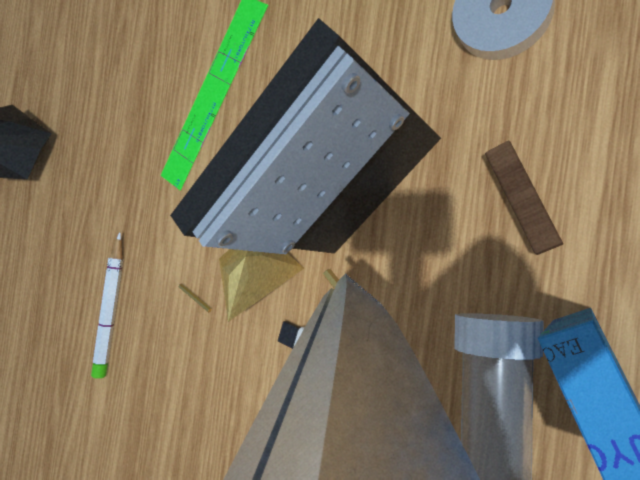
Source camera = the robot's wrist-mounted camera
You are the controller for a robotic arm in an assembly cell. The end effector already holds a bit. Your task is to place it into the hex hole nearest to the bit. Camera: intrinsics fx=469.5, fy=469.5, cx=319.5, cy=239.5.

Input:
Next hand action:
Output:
Shift the bit 1.3 mm left and 2.0 mm closer to the camera. Then guide it straight in.
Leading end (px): [326, 271]
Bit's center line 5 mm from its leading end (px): [335, 282]
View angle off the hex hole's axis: 61°
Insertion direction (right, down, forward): [-0.59, -0.70, 0.40]
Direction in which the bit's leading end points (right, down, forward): [-0.58, -0.70, 0.40]
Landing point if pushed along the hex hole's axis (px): [281, 216]
